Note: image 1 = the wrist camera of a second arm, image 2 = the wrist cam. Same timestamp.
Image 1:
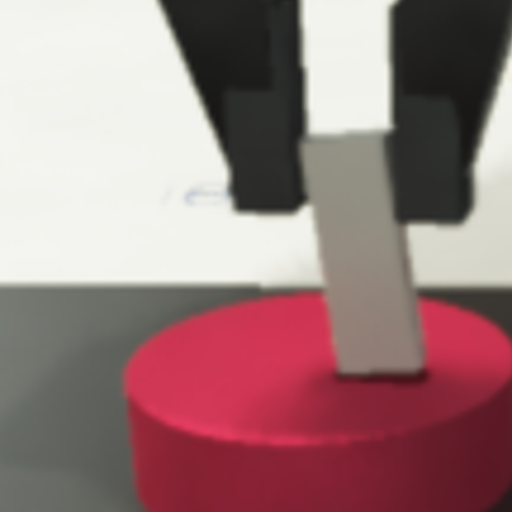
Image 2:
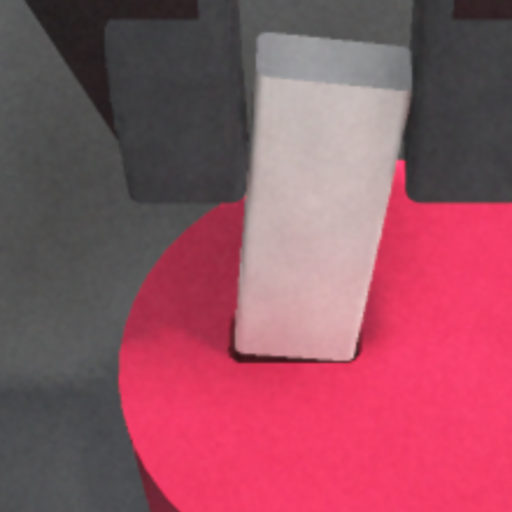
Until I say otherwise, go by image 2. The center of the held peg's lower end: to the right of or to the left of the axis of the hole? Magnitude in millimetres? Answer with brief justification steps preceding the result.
Lower end at (294, 337), hole at (294, 336)
Gap along the axis ≈ 0.9 mm
Pushed straight in, it lands at (295, 343)
Its miss has a component of 0.5 px right
Scale that way ≈ 9.7 px/mm
Offset = 0.5 / 9.7 = 0.1 mm
So: 0.1 mm right
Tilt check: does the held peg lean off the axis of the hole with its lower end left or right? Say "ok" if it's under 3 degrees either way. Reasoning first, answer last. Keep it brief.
Lower end at (294, 337)
30 mm back along its center line: (331, 93)
If it were straight, that would be at (285, 91)
The difference has a component of 45.3 px right
At about 12.67 px/mm, that's 45.3 / 12.67 = 3.6 mm
Its rear end leans asin(3.6 / 30) = 7° that way, so its lower end points left
So: Left
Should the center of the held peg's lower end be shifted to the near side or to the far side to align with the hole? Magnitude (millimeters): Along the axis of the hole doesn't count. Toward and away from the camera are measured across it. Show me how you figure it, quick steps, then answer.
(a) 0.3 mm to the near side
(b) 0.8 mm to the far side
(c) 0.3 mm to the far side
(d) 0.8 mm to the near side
Image 2: lower end at (294, 337), hole at (294, 336)
Image 1: lower end at (382, 364), hole at (382, 373)
Let g be the gap along the axis, d the offset away from image 2's camera, and s the offset to the right in image 2
s ≈ 0.1 mm
In image 2 it looks -0.1 mm out along the axis: 0.63 g + 0.78 d = -0.1
In image 1 it looks 1.1 mm out along the axis: 0.92 g - 0.37 d + 0.1 s = 1.1
Solving: g = 0.9 mm, d = -0.8 mm
So: b
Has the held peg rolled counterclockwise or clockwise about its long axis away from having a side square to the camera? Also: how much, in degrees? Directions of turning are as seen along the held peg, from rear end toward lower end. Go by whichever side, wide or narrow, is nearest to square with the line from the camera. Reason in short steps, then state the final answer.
Across its lower end, its midline runs from (235, 333) to (353, 342)
Square to the camera, that would run from (235, 328) to (353, 347)
So it's rolled about 6° counterclockwise
So: 6 degrees counterclockwise
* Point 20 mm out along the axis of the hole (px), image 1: (376, 235)
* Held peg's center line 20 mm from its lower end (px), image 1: (360, 227)
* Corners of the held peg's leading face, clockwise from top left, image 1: (346, 359), (429, 356), (420, 369), (336, 373)
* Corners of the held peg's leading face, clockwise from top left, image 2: (236, 313), (353, 323), (354, 361), (234, 352)
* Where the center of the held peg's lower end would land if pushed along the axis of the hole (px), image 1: (383, 370)
